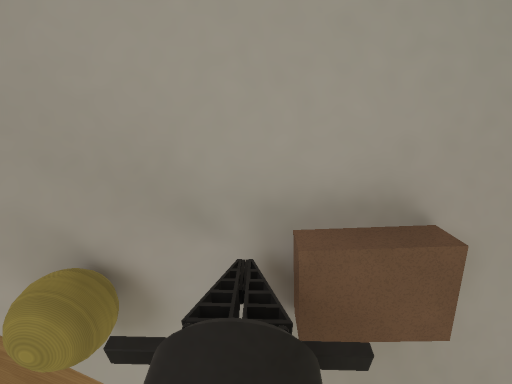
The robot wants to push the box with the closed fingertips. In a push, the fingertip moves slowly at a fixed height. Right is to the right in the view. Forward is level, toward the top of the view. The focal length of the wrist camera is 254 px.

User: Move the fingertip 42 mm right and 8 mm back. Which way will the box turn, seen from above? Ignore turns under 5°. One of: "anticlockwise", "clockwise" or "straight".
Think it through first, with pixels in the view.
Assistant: The push goes from (245, 265) to (318, 279).
In the view, it goes mostly right.
The center of mass is at (368, 283). Projected to the push's height, it's at (371, 288).
The push's line passes through the center of mass.
Pushing right, through the center of mass, slides it with almost no turn.
Answer: straight

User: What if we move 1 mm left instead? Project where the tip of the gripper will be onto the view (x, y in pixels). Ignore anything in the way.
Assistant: (244, 265)
